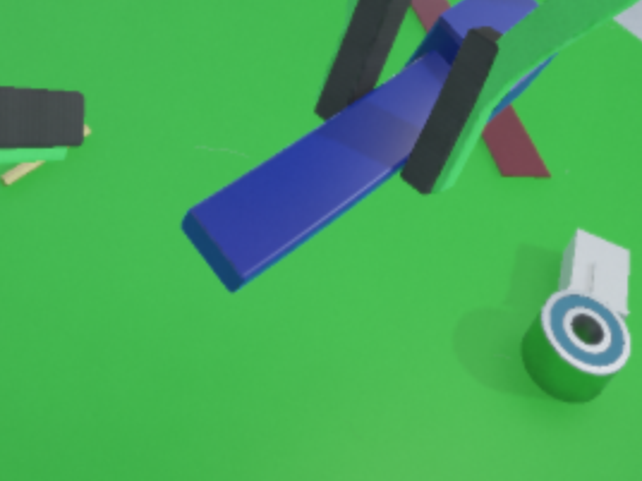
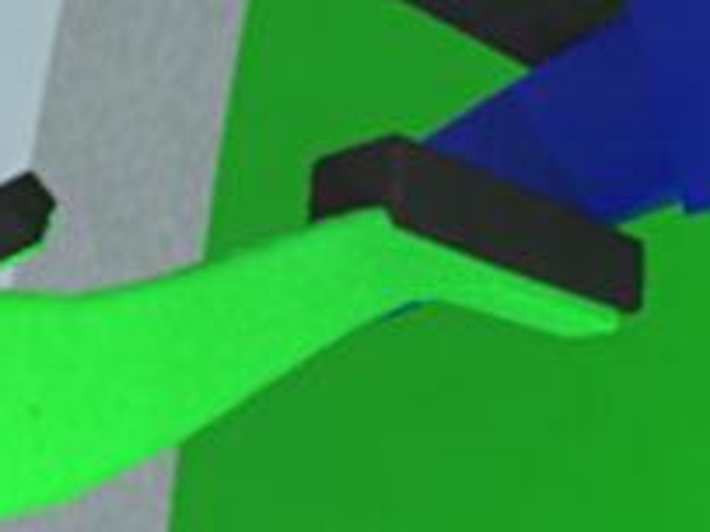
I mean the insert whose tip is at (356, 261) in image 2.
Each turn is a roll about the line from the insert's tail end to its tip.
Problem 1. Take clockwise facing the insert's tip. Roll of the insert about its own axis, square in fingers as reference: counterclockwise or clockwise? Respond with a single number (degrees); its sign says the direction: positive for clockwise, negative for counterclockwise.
18
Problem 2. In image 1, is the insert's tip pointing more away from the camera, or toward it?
toward
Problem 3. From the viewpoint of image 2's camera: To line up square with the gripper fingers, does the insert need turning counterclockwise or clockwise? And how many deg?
18 deg clockwise
